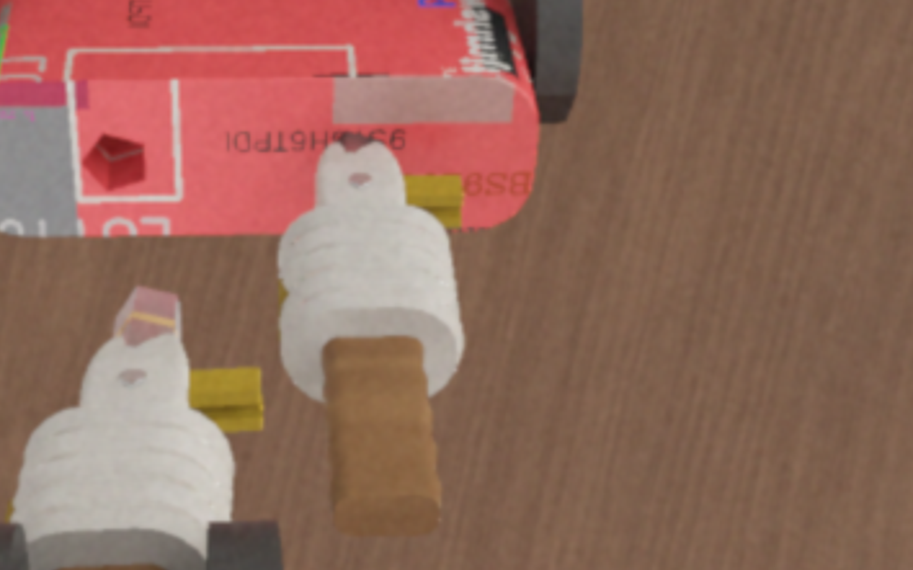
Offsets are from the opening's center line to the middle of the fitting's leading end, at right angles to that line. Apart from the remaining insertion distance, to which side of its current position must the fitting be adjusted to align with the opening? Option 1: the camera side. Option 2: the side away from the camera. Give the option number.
2
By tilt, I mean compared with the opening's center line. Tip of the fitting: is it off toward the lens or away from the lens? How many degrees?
Away from the lens, 7°
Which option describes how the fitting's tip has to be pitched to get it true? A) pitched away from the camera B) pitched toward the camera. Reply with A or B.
B
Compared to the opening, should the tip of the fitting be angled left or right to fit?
Left.
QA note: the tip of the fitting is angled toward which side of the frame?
Right
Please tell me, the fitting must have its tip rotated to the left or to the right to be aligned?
To the left.
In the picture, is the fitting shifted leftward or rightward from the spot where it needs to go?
It's shifted rightward.
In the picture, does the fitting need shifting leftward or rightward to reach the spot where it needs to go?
It needs shifting leftward.
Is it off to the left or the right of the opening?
right
